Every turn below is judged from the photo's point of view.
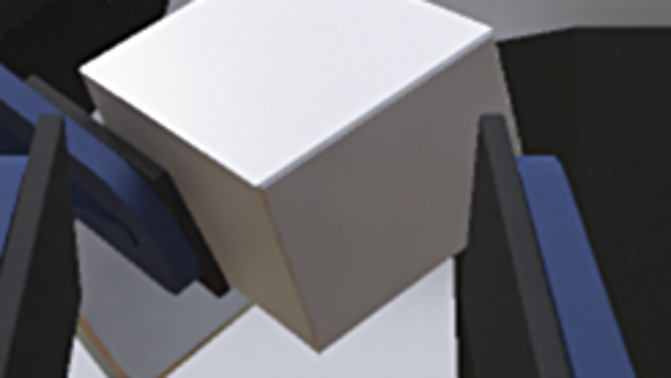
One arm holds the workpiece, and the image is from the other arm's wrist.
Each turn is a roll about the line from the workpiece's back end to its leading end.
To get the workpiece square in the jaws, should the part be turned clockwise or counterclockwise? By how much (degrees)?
5° counterclockwise
